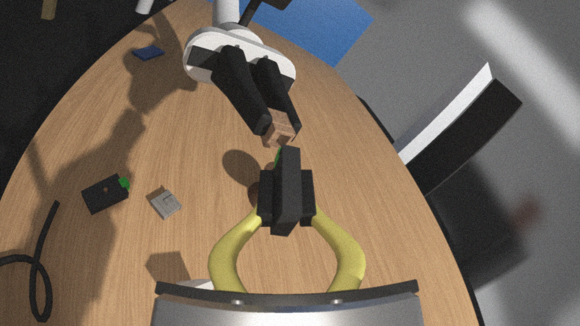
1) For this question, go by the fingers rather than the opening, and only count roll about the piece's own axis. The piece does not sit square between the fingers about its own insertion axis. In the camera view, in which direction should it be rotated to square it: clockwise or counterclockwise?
Counterclockwise
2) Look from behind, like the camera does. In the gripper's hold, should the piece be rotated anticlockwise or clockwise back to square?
It should be rotated anticlockwise by 17 degrees.
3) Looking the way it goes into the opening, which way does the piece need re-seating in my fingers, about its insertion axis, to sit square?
Counterclockwise
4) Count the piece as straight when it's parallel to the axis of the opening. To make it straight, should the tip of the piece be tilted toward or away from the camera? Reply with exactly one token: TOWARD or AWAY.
TOWARD
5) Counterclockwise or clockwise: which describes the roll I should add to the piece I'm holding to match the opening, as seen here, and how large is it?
Clockwise, 14°.
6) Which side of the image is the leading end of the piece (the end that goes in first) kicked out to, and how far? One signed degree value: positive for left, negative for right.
-14°
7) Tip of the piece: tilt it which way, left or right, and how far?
14° to the left
